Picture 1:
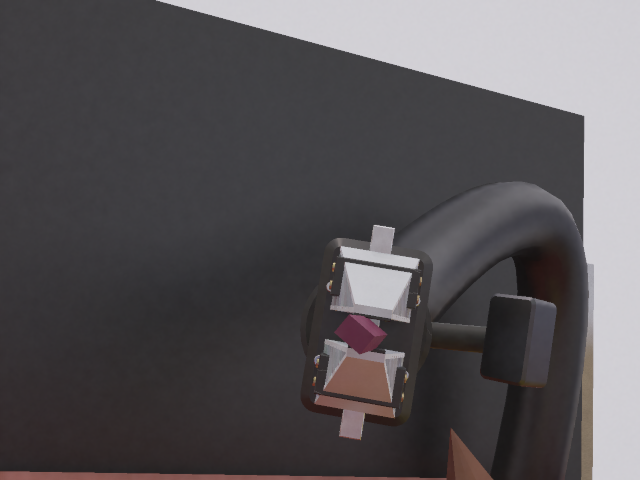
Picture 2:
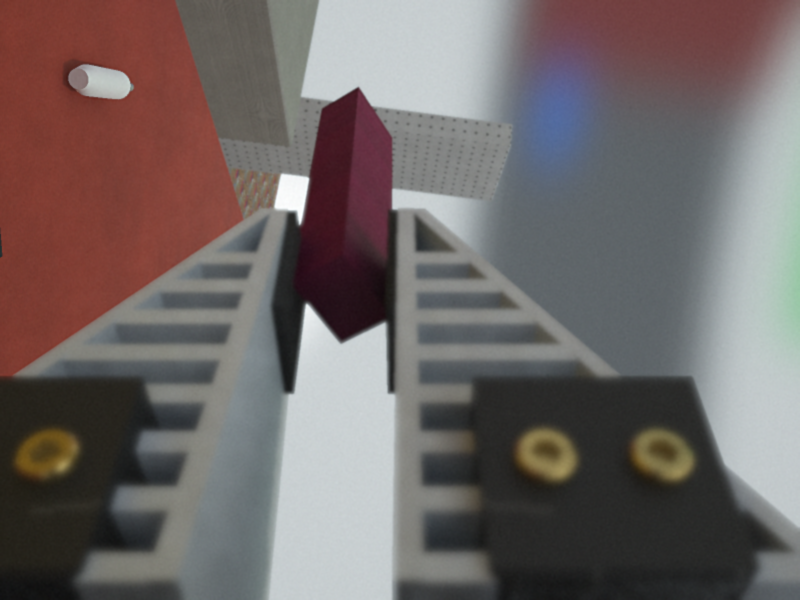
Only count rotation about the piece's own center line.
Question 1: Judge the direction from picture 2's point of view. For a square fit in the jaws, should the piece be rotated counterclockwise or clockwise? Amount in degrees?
clockwise, 31°
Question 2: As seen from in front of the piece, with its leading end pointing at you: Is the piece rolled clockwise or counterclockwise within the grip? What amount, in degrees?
clockwise, 31°
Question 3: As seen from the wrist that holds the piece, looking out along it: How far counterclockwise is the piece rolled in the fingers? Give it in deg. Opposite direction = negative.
31
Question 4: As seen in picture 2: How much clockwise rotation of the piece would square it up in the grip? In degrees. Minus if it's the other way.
31
